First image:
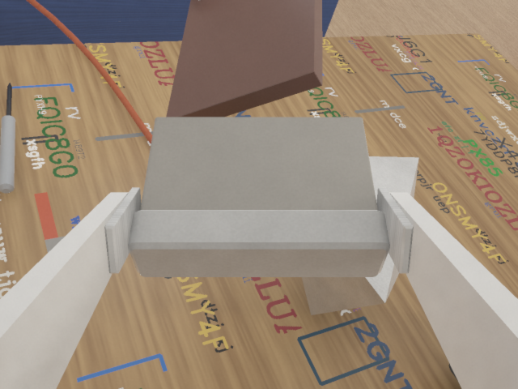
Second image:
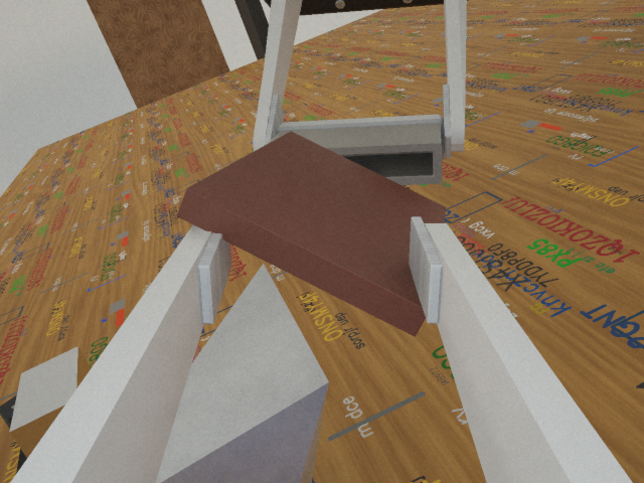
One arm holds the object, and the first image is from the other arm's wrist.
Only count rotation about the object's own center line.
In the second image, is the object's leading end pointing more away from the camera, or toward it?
away
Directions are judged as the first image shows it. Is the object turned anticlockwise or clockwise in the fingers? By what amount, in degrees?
anticlockwise, 24 degrees
